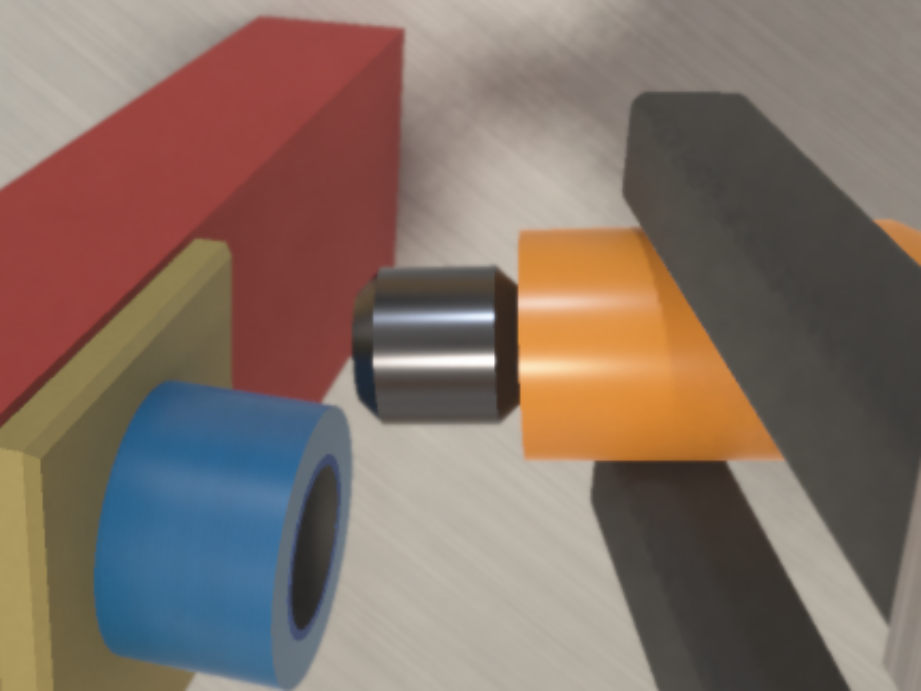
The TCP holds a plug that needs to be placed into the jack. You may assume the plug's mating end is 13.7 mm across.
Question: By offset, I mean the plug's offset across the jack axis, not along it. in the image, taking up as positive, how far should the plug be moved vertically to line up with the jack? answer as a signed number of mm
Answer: -17.4 mm

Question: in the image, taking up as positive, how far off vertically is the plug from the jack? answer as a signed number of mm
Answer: +17.4 mm

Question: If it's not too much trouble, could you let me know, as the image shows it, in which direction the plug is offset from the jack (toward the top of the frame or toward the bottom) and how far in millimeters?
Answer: Toward the top of the frame, 17.4 mm

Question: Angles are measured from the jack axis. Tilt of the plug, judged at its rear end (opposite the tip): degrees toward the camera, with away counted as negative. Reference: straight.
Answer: -4°

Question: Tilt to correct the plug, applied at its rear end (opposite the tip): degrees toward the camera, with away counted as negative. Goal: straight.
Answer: 4°

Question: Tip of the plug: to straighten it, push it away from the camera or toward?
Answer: Away

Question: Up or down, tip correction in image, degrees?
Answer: Up 9°
